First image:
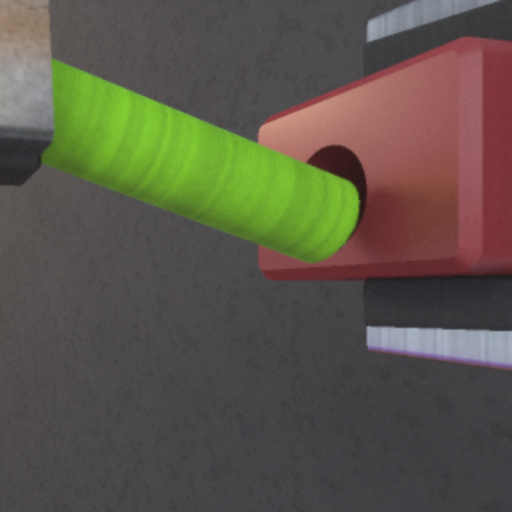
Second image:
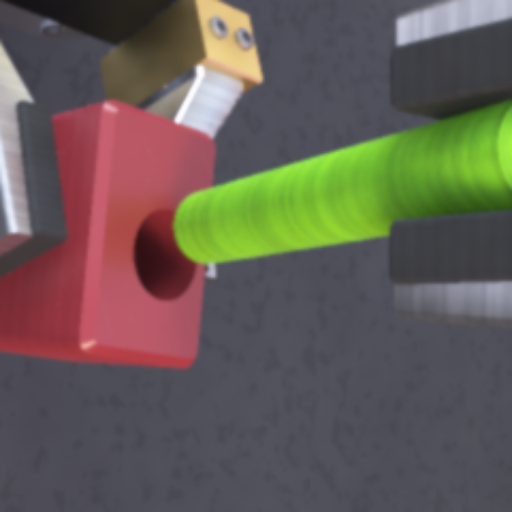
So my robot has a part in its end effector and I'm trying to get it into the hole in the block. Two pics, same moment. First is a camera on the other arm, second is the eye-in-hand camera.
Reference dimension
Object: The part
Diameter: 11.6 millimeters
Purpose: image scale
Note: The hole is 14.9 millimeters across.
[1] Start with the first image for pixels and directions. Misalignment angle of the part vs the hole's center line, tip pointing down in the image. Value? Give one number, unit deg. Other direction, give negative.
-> 17

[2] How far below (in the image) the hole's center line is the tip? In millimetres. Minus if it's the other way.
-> 3.4

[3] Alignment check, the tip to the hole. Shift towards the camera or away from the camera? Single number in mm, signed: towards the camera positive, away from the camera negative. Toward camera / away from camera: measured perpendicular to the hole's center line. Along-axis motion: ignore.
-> -5.3

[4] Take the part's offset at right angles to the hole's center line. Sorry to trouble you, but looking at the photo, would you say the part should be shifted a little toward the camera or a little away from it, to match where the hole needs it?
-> away
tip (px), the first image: x=331, y=224
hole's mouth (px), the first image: x=327, y=198
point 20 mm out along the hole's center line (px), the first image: x=197, y=193
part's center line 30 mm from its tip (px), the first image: x=130, y=145
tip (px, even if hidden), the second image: x=202, y=228
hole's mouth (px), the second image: x=166, y=255
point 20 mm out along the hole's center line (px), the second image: x=274, y=247
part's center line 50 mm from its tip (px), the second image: x=464, y=169
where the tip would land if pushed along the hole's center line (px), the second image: x=186, y=230
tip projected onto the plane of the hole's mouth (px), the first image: x=352, y=224

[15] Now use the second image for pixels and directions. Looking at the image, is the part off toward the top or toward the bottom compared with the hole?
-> It's off toward the top of the image.

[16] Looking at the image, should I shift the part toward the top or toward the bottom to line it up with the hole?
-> Shift it toward the bottom of the image.
